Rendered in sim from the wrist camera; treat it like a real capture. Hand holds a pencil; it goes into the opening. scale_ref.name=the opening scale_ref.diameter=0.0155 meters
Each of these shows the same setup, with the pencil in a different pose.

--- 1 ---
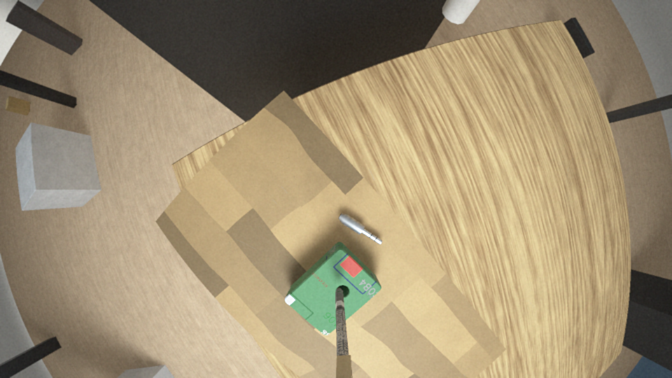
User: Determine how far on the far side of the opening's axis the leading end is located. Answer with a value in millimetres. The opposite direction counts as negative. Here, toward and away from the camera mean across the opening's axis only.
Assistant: -7
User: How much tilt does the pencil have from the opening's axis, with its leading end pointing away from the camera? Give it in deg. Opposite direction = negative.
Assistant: -2
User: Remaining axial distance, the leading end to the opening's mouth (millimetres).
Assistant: Can't tell exactly at this size: probably 0 to 10 mm. A closer look would help.

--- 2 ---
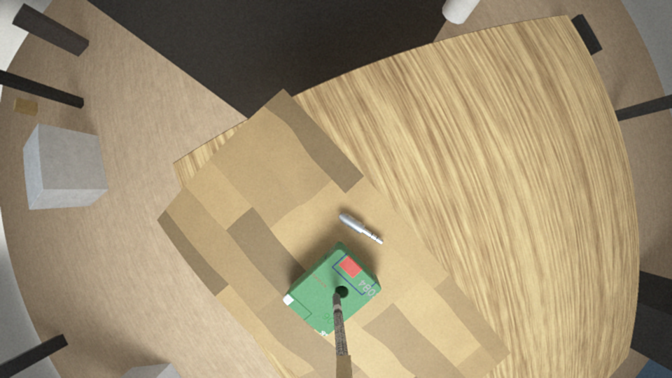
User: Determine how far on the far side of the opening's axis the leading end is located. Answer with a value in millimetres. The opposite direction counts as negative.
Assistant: 1
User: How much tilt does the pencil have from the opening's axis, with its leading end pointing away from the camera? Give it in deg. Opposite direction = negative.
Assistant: 1
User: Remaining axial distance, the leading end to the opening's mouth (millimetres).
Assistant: Can't tell exactly at this size: probably 0 to 5 mm. A closer look would help.

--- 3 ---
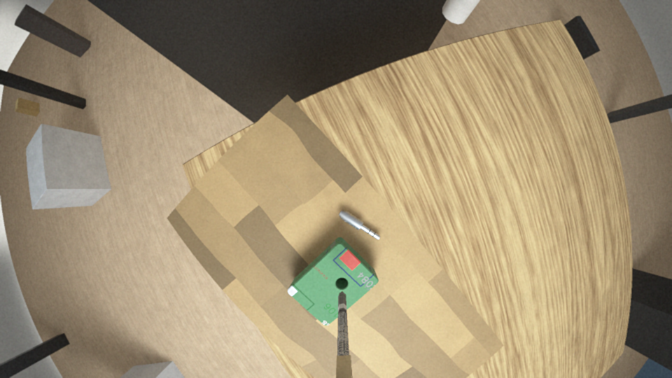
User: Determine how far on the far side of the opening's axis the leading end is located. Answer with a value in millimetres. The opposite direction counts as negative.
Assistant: 0
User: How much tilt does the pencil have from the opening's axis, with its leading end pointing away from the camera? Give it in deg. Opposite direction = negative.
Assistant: 0
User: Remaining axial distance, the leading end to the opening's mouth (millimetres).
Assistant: Can't tell exactly at this size: probably 0 to 31 mm. A closer look would help.

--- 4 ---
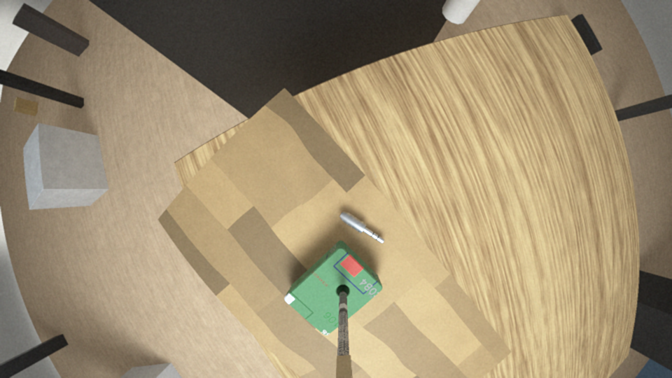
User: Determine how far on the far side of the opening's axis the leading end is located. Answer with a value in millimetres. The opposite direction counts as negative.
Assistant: 0
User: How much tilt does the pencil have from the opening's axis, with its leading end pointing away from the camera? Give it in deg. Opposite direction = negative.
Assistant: 0
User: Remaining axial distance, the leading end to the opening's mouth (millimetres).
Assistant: Can't tell exactly at this size: probably 0 to 5 mm. A closer look would help.

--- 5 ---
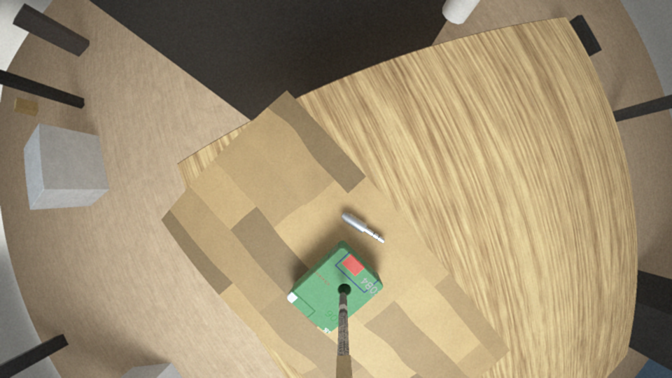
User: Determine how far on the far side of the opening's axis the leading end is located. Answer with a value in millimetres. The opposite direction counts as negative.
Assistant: 0
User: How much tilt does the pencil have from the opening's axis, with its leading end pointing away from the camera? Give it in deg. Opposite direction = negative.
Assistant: 1
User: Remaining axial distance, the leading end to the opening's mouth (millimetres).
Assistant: Can't tell exactly at this size: probably 0 to 12 mm. A closer look would help.

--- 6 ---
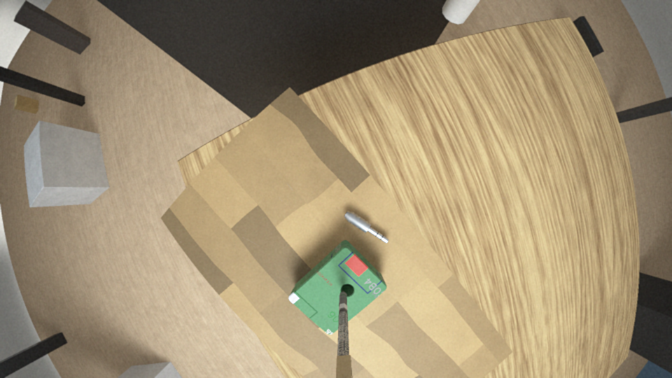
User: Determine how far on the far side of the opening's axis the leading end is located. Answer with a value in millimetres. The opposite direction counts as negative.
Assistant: 0
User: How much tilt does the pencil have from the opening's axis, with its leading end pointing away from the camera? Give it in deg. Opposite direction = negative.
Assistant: 0
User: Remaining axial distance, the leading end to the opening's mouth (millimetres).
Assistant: Can't tell exactly at this size: probably 0 to 6 mm. A closer look would help.

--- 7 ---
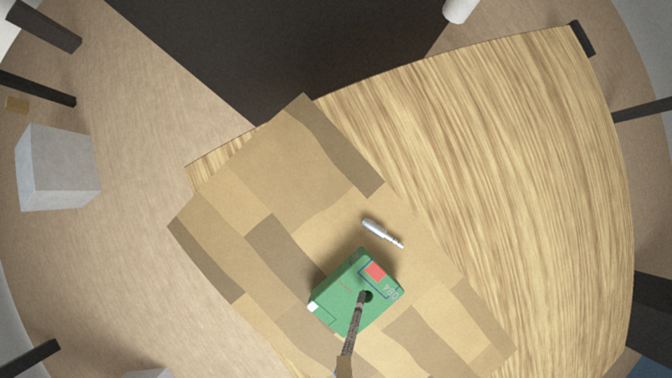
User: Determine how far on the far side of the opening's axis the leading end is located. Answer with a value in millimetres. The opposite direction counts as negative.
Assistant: -11
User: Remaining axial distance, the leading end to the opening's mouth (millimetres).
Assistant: Can't tell exactly at this size: probably 0 to 8 mm. A closer look would help.

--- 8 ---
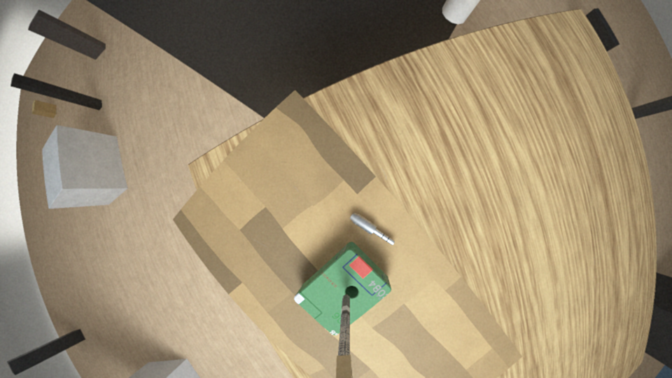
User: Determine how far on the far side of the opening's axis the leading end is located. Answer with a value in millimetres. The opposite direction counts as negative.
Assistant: 2
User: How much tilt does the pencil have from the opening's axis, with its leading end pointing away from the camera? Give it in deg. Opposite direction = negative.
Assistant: 2
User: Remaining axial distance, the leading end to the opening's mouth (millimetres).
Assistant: Can't tell exactly at this size: probably 0 to 7 mm. A closer look would help.
